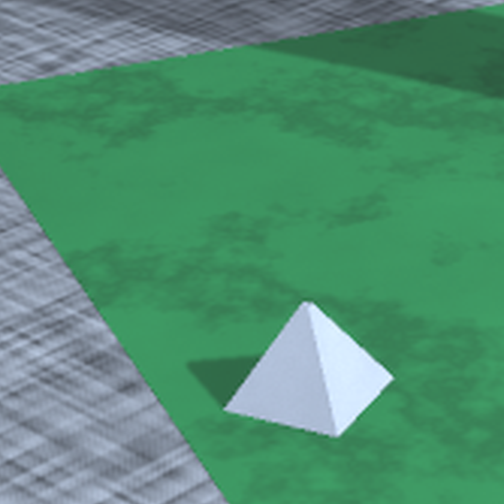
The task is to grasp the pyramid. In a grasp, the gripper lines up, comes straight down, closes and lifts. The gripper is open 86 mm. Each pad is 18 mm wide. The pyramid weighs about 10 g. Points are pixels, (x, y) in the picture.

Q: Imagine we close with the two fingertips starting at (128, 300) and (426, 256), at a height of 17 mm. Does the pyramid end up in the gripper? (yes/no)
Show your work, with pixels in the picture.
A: Way in: clear.
Between the pads: nothing. They close 18 mm to the side of it.
Answer: no
